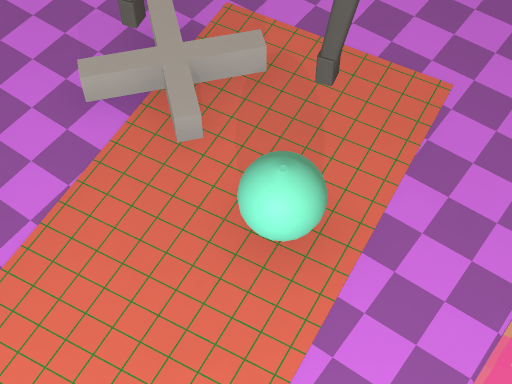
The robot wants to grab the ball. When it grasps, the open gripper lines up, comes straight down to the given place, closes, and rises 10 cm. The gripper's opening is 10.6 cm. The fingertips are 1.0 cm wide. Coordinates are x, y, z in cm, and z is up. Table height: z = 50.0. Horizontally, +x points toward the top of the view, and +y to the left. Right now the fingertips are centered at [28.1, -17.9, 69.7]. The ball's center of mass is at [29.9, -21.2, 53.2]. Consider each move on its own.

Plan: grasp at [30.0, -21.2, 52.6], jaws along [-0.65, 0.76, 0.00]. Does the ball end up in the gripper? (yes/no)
yes

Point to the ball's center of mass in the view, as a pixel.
[282, 195]

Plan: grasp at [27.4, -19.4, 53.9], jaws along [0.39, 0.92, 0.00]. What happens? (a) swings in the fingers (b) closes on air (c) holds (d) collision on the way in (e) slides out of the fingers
e

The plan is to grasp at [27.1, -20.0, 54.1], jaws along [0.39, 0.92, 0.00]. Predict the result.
It slips out as the fingers close.

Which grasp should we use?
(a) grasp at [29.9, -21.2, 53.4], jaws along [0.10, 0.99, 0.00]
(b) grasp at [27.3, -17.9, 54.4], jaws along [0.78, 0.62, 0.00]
(a)
